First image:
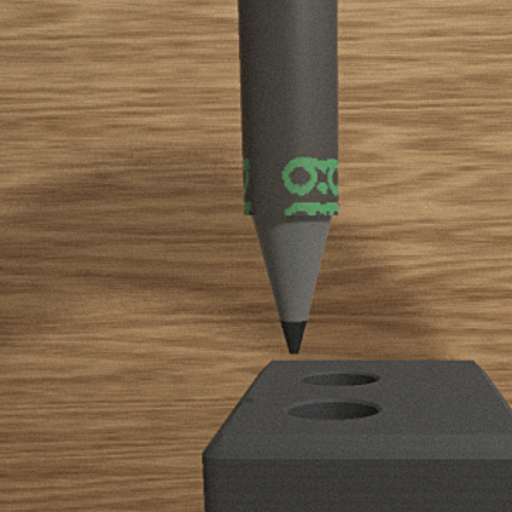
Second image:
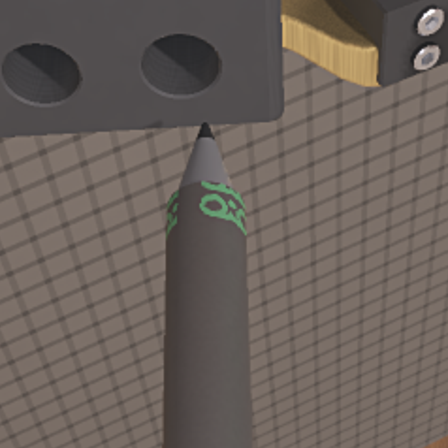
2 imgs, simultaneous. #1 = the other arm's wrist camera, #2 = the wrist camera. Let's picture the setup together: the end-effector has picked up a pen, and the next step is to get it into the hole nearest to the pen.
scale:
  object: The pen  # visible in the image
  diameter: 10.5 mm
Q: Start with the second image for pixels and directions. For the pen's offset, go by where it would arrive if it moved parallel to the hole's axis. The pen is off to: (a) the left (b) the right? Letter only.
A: b
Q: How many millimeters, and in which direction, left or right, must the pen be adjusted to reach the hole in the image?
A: 3.6 mm, left
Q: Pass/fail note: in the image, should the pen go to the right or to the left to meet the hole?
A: To the left
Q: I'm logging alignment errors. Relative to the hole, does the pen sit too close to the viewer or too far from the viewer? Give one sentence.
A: It sits too far from the viewer.
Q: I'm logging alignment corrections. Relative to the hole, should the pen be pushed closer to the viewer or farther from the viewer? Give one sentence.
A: It should be pushed closer to the viewer.
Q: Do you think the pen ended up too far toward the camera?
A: No
